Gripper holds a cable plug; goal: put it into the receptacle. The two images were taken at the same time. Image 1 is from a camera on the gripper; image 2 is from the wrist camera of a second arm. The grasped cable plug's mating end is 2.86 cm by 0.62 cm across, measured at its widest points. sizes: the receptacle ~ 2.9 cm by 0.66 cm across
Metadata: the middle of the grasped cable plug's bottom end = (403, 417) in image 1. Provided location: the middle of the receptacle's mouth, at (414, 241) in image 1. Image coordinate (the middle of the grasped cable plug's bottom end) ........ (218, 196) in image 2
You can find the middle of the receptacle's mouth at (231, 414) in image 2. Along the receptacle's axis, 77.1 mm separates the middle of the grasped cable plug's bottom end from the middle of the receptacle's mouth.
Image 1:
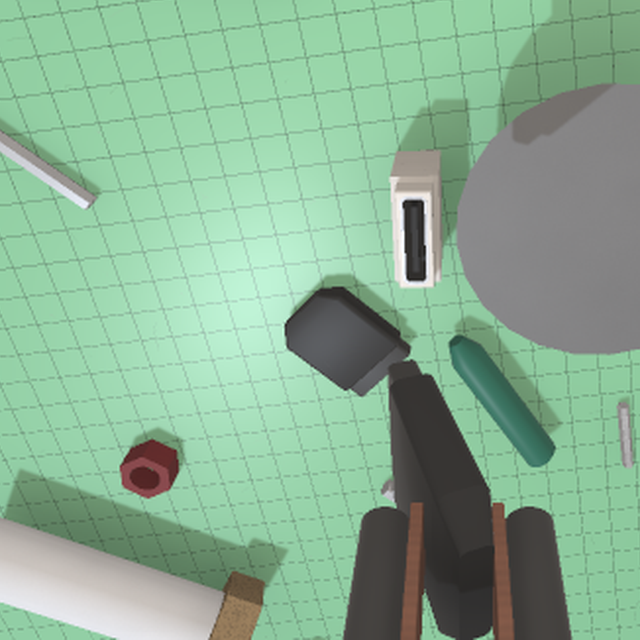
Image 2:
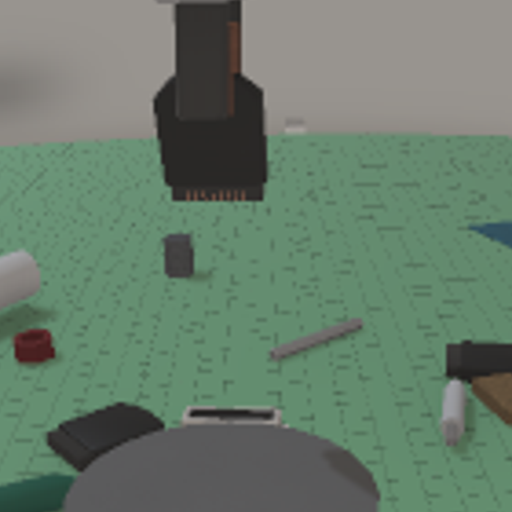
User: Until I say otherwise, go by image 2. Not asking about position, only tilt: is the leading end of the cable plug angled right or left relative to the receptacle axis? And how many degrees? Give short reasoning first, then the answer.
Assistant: Leading end at (218, 196)
20 mm back along its center line: (212, 141)
If it were straight, that would be at (217, 133)
The difference has a component of 4.5 px left
At about 3.31 px/mm, that's 4.5 / 3.31 = 1.4 mm
Its tail end leans asin(1.4 / 20) = 4° that way, so its leading end points right
Final answer: 4° right

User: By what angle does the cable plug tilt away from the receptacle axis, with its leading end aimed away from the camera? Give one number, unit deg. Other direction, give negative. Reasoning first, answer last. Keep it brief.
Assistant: If it were straight, the cable plug would be seen about 76° from end-on
It's seen about 57° from end-on
Its tail end leans 76 - 57 = 19° toward the camera, so its leading end points away from the camera
Final answer: 19

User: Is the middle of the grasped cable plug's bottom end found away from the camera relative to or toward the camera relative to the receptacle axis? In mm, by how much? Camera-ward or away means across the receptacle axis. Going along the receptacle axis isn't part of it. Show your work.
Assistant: Image 2: leading end at (218, 196), receptacle at (231, 414)
Image 1: leading end at (403, 417), receptacle at (414, 241)
Let g be the gap along the axis, d the offset away from image 2's camera, and s the offset to the right in image 2
s ≈ -1.5 mm
In image 2 it looks 67.6 mm out along the axis: 0.89 g + 0.46 d = 67.6
In image 1 it looks 2.4 mm across the axis (right is positive): -0.95 d - 0.31 s = 2.4
Solving: g = 77.0 mm, d = -2.0 mm
Final answer: 2.0 mm toward
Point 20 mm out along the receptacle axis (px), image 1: (410, 273)
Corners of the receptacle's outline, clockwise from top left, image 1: (402, 199), (424, 198), (426, 281), (406, 281)
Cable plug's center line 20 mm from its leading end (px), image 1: (433, 489)
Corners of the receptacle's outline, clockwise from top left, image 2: (192, 408), (274, 411), (272, 420), (188, 417)
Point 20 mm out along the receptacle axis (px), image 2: (229, 361)
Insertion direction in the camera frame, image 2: [-0.02, 0.90, 0.44]
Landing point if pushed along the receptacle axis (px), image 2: (227, 417)
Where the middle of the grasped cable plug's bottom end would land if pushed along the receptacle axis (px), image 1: (422, 244)
